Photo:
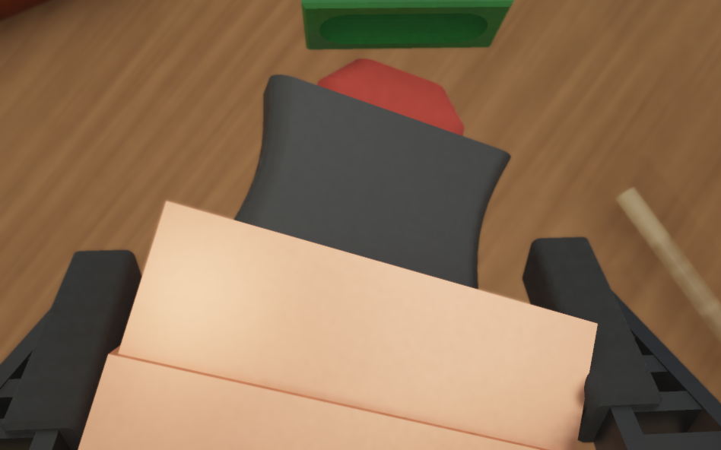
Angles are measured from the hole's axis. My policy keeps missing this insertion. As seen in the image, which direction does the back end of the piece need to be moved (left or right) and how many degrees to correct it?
Right, 16 degrees
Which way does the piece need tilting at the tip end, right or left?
Left
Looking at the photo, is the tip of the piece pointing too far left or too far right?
It's pointing too far right.
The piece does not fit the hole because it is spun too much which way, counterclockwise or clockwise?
clockwise
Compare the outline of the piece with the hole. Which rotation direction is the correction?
Counterclockwise
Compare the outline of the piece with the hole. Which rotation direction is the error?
Clockwise
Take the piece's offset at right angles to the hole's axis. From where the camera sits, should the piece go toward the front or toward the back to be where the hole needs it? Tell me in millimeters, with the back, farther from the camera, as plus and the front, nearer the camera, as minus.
-5.6 mm
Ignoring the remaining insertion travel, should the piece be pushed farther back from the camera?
No.
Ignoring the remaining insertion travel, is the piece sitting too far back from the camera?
Yes.
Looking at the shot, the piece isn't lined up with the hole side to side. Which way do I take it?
Right
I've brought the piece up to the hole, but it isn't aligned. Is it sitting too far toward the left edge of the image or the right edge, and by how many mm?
The left edge, 0.7 mm
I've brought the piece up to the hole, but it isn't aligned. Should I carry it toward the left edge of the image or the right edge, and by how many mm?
The right edge, 0.7 mm
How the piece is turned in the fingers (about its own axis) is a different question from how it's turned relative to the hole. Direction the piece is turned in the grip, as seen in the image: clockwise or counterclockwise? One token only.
clockwise
